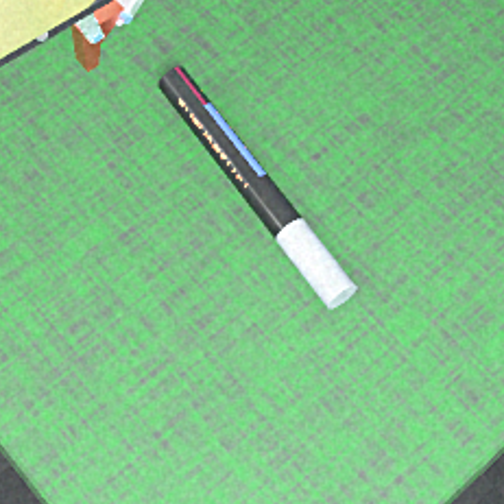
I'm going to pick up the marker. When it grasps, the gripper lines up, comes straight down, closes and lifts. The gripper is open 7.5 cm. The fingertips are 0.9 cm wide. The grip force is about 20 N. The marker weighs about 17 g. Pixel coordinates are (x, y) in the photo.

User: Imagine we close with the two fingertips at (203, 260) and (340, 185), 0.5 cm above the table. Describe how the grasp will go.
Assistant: It's held firmly, and lifts cleanly.
